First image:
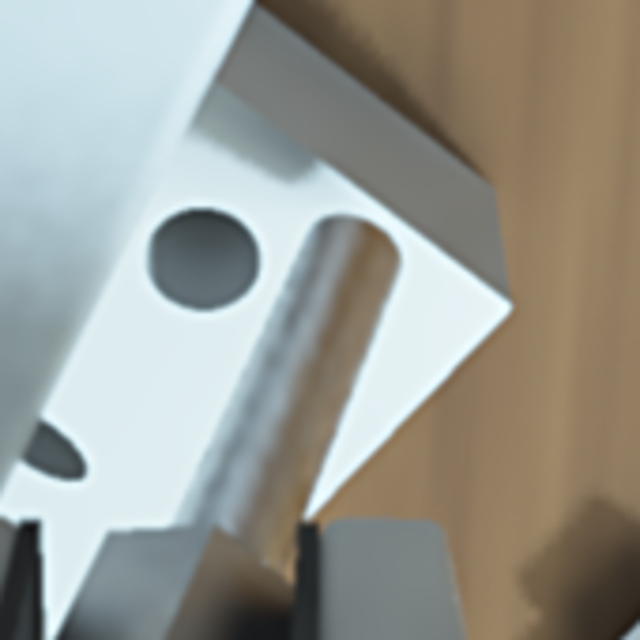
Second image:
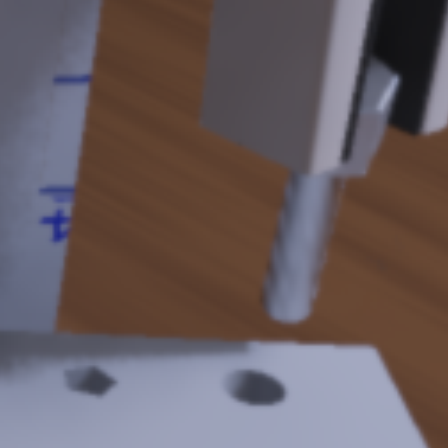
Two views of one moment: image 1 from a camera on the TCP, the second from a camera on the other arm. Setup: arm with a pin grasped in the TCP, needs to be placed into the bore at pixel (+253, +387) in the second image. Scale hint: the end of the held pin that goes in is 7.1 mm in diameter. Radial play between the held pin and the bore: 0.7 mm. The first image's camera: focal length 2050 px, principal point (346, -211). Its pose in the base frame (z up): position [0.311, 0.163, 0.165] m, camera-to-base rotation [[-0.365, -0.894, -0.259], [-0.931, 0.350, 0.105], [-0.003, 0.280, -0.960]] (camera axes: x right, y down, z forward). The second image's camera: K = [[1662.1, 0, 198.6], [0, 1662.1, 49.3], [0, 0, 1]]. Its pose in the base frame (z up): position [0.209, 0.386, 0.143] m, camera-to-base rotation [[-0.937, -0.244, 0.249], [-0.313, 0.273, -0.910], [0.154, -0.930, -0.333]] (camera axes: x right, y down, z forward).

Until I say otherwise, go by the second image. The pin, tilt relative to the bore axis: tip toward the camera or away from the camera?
Away
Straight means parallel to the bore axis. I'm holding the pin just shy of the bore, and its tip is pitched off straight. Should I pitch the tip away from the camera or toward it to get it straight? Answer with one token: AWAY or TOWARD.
TOWARD
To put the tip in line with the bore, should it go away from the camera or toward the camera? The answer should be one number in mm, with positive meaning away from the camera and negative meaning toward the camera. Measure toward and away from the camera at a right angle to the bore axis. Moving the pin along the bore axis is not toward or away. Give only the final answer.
-11.9
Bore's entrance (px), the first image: (203, 259)
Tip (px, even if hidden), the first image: (356, 246)
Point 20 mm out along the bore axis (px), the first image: (180, 417)
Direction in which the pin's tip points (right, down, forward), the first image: [0.29, -0.47, 0.84]
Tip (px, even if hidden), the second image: (285, 305)
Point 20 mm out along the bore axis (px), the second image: (279, 249)
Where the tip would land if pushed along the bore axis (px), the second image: (277, 346)
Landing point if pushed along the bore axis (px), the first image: (356, 203)
